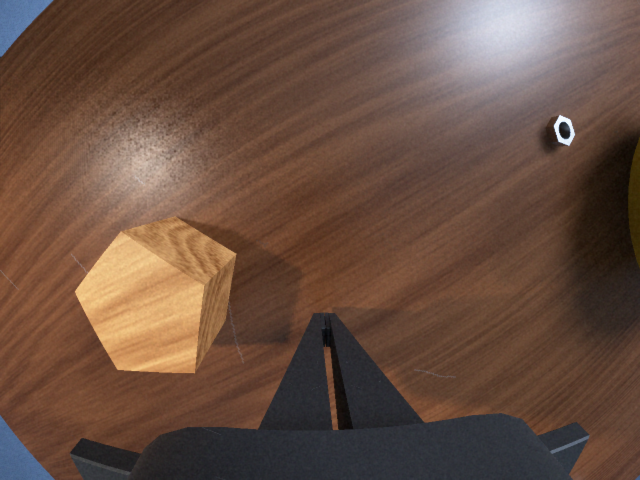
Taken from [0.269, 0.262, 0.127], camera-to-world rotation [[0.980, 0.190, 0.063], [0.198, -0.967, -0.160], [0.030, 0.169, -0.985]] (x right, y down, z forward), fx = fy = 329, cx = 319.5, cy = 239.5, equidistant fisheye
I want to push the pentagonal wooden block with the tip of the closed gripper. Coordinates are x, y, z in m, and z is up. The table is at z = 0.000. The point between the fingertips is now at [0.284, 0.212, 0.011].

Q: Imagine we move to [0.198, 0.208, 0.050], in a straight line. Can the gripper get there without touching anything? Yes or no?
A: No

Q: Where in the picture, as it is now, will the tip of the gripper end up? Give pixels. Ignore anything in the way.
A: [61, 318]

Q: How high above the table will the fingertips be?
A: 0.050 m

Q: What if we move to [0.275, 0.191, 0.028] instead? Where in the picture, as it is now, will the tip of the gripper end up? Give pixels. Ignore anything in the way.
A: [287, 386]

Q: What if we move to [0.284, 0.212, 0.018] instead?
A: [322, 328]

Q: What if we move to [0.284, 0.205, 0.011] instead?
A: [320, 337]

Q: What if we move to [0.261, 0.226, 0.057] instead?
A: [245, 330]

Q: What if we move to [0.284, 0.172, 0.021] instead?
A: [305, 416]

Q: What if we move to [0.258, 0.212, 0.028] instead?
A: [249, 327]
